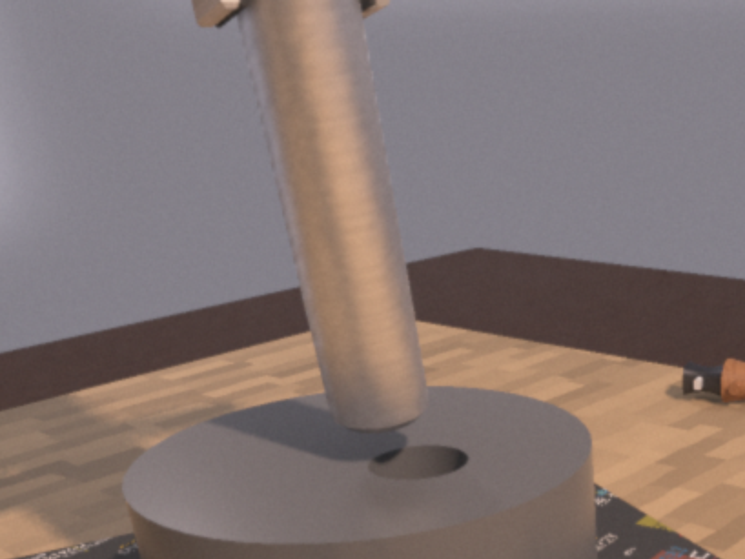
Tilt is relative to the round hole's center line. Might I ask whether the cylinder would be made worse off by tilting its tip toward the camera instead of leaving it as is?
No

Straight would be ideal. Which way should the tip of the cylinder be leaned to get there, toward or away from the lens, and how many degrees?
Toward the lens, 7.5°

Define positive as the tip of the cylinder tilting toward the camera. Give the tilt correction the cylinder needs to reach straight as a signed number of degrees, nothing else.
7.5

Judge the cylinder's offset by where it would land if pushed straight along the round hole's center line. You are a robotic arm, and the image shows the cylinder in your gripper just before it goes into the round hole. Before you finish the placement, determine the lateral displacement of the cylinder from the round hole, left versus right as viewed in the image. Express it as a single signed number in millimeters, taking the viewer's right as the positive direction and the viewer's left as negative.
-6.4 mm

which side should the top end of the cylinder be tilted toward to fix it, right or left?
right

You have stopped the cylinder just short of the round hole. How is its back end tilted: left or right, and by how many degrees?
Left, 3.1°

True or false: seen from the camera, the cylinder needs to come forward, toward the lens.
True
